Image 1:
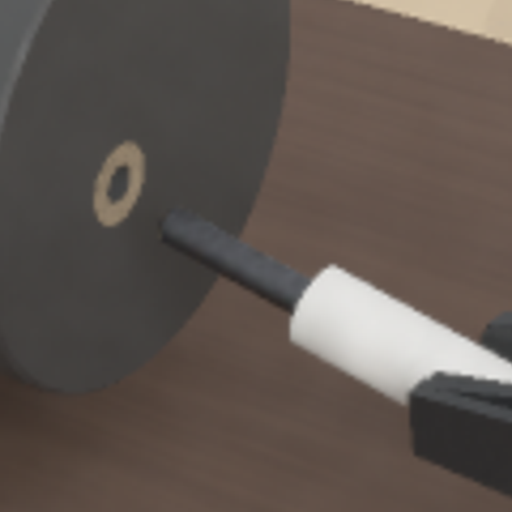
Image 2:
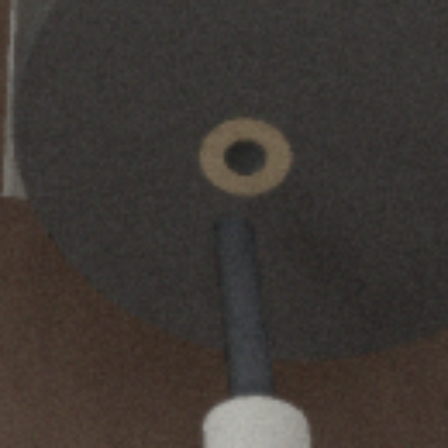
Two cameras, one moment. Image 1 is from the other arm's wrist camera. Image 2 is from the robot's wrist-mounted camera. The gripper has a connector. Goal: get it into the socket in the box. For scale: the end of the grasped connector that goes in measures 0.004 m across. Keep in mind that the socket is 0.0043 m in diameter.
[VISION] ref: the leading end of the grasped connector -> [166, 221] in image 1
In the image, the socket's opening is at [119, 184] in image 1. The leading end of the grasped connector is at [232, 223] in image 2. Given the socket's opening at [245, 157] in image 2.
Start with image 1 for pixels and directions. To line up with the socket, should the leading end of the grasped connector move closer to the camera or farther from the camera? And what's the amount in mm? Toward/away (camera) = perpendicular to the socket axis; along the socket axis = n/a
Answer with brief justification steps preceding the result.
Image 1: tip at [166, 221], socket at [119, 184]
Image 2: tip at [232, 223], socket at [245, 157]
Let g be the gap along the axis, d the offset away from image 1's camera, and s the offset downward in image 1
s ≈ 2.1 mm
In image 1 it looks 5.8 mm out along the axis: 0.87 g + 0.5 d = 5.8
In image 2 it looks -2.2 mm across the axis (right is positive): 0.71 d - 0.7 s = -2.2
Solving: g = 7.3 mm, d = -1.0 mm
Answer: 1.0 mm farther
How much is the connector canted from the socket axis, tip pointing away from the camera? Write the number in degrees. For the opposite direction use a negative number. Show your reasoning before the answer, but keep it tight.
If it were straight, the connector would be seen about 61° from end-on
It's seen about 69° from end-on
Its rear end leans 69 - 61 = 8° farther from the camera, so its tip points closer to the camera
Answer: -8
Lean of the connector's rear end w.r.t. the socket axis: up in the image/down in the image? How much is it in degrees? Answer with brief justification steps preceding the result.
Tip at [166, 221]
30 mm back along its center line: [416, 361]
If it were straight, that would be at [425, 308]
The difference has a component of 53.9 px down in the image
At about 10.34 px/mm, that's 53.9 / 10.34 = 5.2 mm
Its rear end leans asin(5.2 / 30) = 10° that way, so its tip points up in the image
Answer: 10° down
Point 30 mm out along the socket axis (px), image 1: [372, 267]
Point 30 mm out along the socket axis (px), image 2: [292, 439]
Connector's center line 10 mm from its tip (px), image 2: [244, 330]
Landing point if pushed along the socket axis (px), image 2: [224, 166]
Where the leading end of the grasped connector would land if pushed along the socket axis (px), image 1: [107, 202]
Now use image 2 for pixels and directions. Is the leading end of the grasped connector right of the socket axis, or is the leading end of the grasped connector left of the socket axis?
Left
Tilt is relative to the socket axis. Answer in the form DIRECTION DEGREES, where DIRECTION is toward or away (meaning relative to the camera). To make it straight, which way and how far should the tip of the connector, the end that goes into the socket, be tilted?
away 12
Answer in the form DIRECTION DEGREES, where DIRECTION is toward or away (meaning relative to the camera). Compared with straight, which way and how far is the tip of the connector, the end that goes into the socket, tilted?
toward 12
